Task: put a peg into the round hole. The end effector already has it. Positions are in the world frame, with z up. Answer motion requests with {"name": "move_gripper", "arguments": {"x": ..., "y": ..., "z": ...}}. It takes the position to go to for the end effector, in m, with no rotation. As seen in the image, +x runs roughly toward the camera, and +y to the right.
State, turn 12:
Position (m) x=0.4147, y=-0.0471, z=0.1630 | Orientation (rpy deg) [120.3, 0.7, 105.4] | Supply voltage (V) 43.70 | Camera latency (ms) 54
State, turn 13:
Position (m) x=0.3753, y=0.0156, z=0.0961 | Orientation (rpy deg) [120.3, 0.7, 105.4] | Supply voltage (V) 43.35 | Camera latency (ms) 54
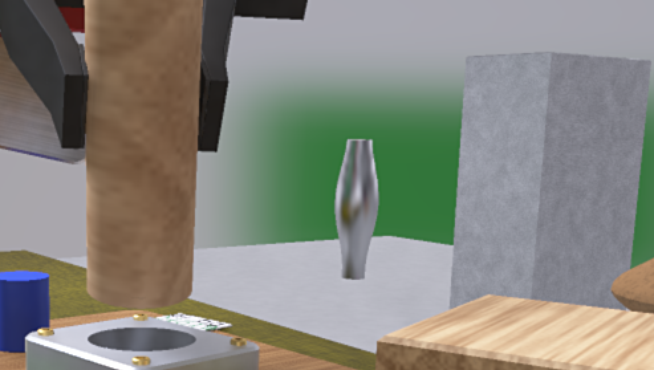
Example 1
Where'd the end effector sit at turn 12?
x=0.4147, y=-0.0471, z=0.1630

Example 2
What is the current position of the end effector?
x=0.3753, y=0.0156, z=0.0961
